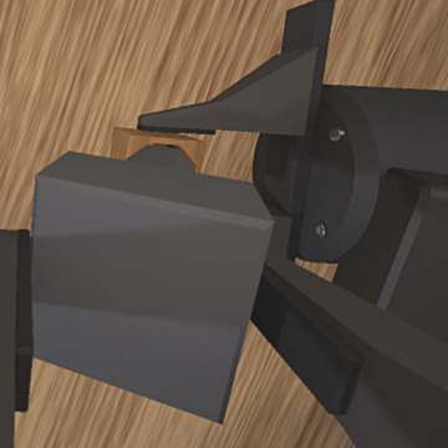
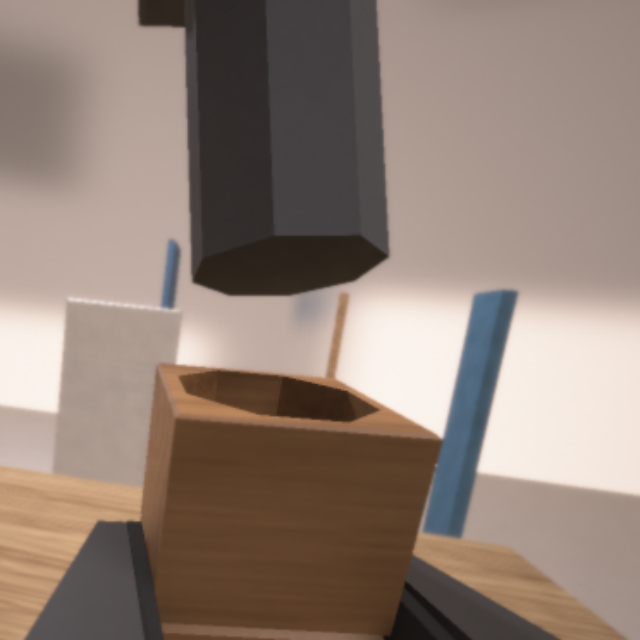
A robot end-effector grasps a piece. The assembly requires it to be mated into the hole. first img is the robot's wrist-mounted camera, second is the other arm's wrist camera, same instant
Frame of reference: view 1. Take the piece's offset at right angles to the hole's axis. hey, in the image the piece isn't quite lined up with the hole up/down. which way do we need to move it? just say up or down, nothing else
down

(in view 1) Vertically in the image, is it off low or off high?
High

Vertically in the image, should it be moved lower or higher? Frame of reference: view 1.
Lower

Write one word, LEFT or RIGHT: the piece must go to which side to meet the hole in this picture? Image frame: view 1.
RIGHT

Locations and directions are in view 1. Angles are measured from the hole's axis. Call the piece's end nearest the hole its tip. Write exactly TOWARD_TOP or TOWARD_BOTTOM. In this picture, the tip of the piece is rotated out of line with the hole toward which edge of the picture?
TOWARD_TOP

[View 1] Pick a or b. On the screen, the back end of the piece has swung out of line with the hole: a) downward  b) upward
a

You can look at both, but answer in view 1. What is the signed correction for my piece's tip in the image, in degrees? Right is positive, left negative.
-20.2°

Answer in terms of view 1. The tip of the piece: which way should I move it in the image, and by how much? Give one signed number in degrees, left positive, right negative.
20.2°
